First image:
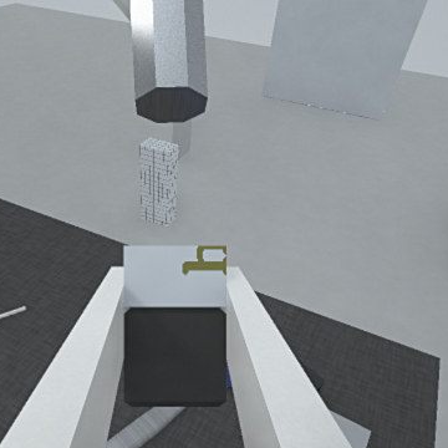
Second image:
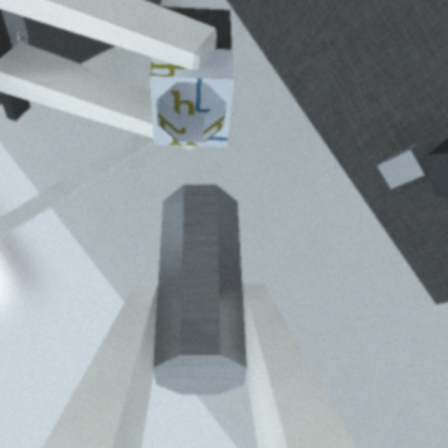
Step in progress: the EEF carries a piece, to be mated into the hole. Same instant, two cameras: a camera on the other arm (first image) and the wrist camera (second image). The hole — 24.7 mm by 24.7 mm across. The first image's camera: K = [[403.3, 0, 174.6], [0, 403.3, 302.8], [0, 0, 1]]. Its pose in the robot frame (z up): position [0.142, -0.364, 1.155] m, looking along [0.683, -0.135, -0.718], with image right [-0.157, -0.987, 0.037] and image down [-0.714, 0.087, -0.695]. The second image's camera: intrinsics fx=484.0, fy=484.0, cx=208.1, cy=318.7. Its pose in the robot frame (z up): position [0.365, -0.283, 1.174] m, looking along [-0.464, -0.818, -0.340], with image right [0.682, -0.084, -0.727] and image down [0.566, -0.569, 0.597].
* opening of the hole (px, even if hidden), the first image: [175, 252]
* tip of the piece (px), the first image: [171, 106]
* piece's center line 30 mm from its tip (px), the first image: [166, 13]
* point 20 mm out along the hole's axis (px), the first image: [175, 188]
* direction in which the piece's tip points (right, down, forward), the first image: [0.05, 1.00, -0.02]
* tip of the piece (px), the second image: [200, 212]
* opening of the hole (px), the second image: [191, 114]
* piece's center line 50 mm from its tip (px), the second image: [200, 355]
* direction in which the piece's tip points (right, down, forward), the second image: [-0.01, -0.84, 0.54]
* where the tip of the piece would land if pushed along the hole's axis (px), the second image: [200, 111]
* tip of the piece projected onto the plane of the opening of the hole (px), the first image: [171, 254]
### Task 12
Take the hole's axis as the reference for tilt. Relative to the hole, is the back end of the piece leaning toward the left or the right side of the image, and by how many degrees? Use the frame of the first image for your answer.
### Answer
Toward the left side, 3 degrees
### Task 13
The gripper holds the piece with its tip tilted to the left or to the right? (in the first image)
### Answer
The tip is tilted to the right.
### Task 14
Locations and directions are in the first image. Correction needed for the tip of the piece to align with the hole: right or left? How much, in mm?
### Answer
right, 1 mm
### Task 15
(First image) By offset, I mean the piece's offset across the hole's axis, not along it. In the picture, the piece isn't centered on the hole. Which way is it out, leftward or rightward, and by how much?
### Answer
Leftward, 1 mm
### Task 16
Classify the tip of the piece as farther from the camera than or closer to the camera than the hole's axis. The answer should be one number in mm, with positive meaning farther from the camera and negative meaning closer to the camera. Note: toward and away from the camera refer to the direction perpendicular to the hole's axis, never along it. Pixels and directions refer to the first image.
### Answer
3
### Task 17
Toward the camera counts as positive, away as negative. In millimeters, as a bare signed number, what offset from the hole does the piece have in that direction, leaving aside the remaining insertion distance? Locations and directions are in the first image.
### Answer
-3
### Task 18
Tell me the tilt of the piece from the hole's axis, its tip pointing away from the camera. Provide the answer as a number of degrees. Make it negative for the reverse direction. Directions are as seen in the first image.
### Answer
0
